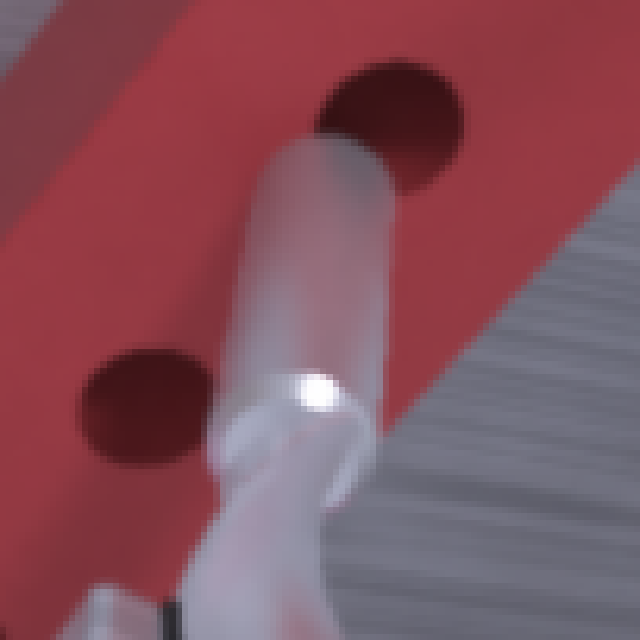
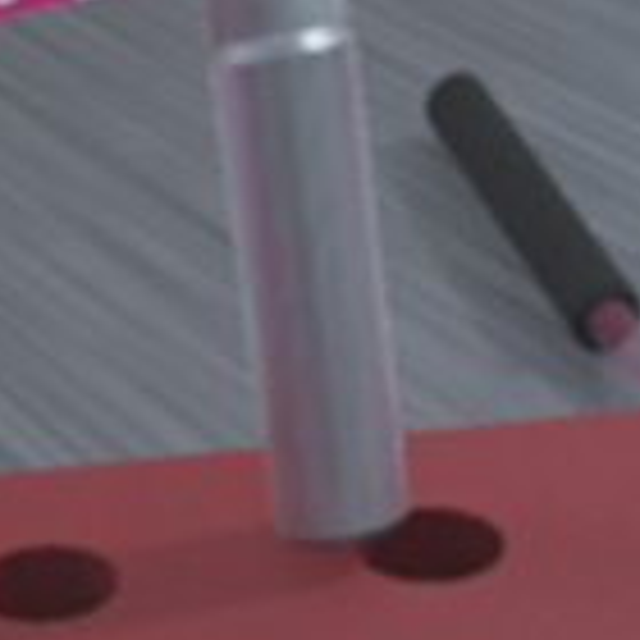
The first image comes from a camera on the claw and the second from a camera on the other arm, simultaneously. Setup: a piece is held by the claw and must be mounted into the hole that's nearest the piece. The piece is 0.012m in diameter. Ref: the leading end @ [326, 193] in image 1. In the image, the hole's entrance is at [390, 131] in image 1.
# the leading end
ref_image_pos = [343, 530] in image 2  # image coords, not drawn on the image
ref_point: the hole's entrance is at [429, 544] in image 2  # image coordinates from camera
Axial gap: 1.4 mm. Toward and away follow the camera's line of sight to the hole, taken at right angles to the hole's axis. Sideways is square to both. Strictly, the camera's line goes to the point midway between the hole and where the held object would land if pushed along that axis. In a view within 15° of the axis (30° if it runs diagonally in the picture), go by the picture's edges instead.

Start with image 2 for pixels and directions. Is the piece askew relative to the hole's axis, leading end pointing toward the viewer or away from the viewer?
Toward

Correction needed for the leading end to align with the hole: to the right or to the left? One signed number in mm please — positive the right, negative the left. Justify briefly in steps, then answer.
Leading end at [343, 530], hole at [429, 544]
Gap along the axis ≈ 1.4 mm
Pushed straight in, it lands at [342, 544]
Its miss has a component of 86.3 px to the left
Scale that way ≈ 11.28 px/mm
Offset = 86.3 / 11.28 = 7.7 mm
Answer: 7.7

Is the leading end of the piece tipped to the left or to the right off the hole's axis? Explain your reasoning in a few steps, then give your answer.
Leading end at [343, 530]
30 mm back along its center line: [299, 190]
If it were straight, that would be at [352, 209]
The difference has a component of 55.8 px to the left
At about 12.06 px/mm, that's 55.8 / 12.06 = 4.6 mm
Its back end leans asin(4.6 / 30) = 9° that way, so its leading end points to the right
Answer: Right
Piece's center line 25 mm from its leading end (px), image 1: [307, 333]
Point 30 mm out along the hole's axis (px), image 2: [445, 224]
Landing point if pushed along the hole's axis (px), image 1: [322, 185]

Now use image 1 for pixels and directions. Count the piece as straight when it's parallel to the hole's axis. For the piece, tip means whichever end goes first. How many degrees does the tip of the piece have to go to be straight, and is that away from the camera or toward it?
10°, toward the camera

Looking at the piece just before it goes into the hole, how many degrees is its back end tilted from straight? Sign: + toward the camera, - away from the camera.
+10°

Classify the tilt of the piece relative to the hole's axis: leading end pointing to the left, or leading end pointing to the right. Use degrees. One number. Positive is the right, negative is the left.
12

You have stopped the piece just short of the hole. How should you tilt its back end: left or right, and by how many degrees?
Right, 12°
